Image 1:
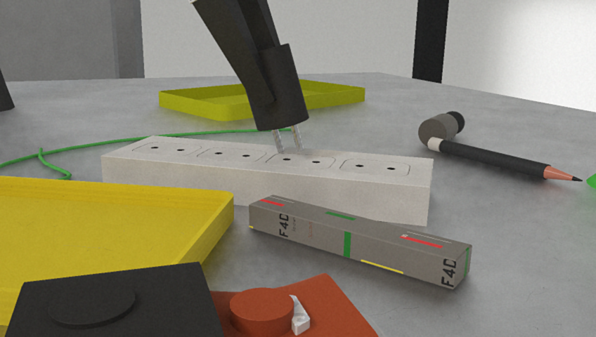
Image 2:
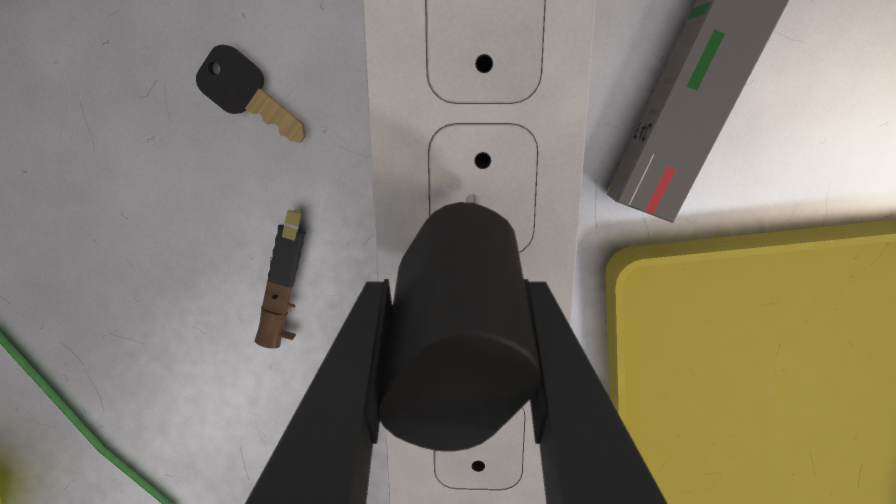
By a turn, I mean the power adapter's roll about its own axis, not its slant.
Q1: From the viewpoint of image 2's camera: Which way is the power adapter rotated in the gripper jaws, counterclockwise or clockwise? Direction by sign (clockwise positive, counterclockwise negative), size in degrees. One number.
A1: 30
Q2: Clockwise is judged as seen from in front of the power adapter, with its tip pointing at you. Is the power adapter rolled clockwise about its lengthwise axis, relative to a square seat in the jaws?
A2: no
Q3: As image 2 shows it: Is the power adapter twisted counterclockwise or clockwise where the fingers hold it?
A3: clockwise
